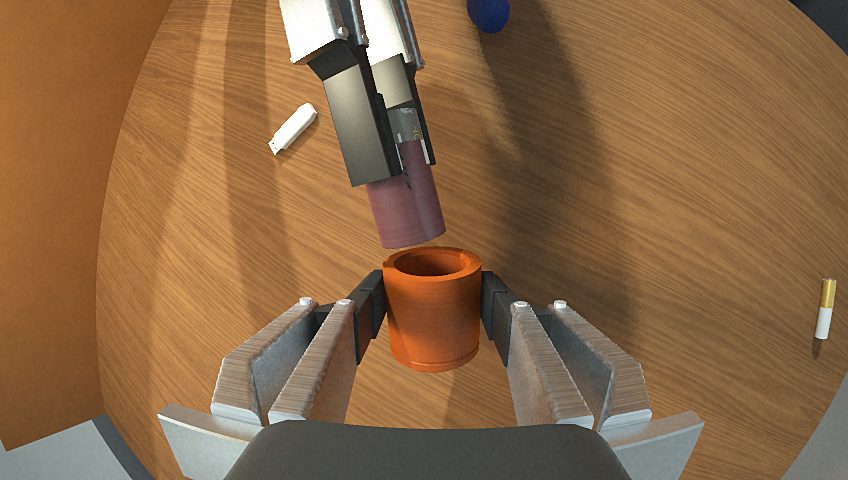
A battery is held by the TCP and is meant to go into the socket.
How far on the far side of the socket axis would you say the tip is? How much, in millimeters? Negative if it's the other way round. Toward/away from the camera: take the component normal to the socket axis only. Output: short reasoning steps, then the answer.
Tip at (414, 238), socket at (431, 261)
Gap along the axis ≈ 10.9 mm
Pushed straight in, it lands at (415, 258)
Its miss has a component of 3.4 px to the far side
Scale that way ≈ 0.69 px/mm
Offset = 3.4 / 0.69 = 4.9 mm
Final answer: 4.9

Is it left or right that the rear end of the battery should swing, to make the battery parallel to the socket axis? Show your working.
Tip at (414, 238)
30 mm back along its center line: (398, 179)
If it were straight, that would be at (411, 177)
The difference has a component of 12.8 px left
At about 2.09 px/mm, that's 12.8 / 2.09 = 6.1 mm
Its rear end leans asin(6.1 / 30) = 12° that way, so its tip points right
Final answer: right

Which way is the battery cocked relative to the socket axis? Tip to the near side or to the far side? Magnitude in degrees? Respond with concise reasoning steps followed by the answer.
If it were straight, the battery would be seen about 74° from end-on
It's seen about 78° from end-on
Its rear end leans 78 - 74 = 4° to the far side, so its tip points to the near side
Final answer: 4° to the near side

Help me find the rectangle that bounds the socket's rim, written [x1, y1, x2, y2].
[397, 250, 466, 274]

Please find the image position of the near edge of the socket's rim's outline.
(433, 274)

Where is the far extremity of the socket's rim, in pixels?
(430, 250)

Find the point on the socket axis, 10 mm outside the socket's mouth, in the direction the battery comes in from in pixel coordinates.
(431, 242)

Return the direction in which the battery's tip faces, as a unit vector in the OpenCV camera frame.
[0.24, 0.95, 0.22]

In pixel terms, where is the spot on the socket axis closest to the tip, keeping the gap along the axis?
(431, 240)

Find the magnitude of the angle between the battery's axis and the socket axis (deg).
12
